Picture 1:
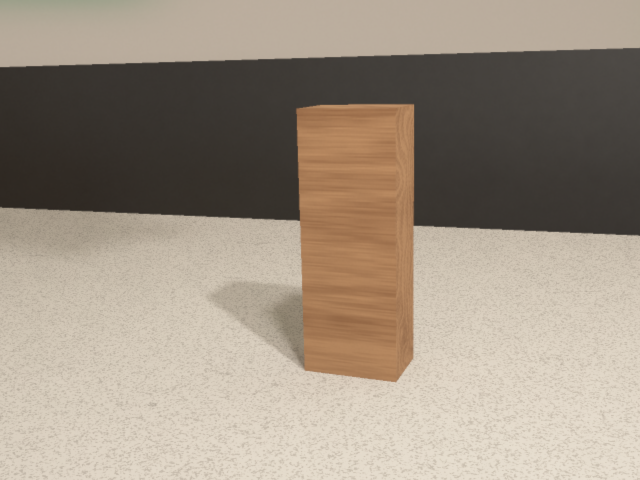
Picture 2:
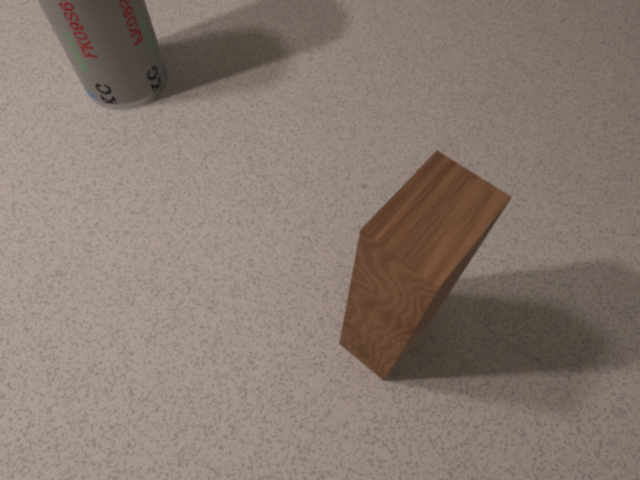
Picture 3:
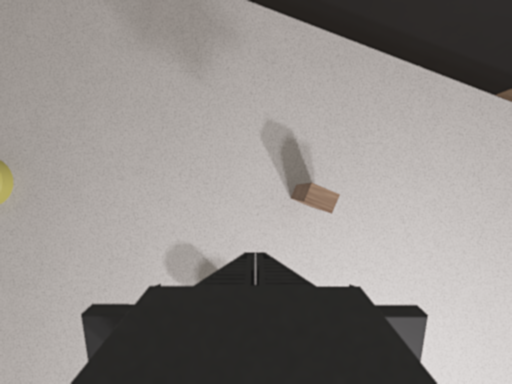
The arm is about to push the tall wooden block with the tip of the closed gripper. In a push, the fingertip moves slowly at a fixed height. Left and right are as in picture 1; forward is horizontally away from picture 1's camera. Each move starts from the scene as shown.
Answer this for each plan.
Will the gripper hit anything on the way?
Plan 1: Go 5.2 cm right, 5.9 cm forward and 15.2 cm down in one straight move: No
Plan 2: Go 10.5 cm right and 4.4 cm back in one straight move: No
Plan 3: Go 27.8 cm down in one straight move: Yes
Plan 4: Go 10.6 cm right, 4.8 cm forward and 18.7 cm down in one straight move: Yes
